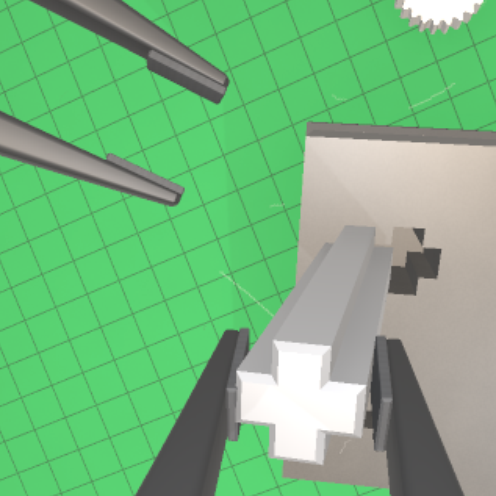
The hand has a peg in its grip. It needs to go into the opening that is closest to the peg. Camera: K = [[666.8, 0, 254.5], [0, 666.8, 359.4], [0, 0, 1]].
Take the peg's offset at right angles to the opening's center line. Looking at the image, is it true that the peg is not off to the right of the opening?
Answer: Yes
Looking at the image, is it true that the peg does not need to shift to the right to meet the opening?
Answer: No
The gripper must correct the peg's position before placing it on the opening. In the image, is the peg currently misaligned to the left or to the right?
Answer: To the left
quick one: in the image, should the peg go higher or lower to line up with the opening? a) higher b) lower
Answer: b
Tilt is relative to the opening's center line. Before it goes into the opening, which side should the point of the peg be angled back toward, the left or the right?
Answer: It should be angled back toward the left.
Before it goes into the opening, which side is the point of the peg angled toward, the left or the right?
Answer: It's angled toward the right.
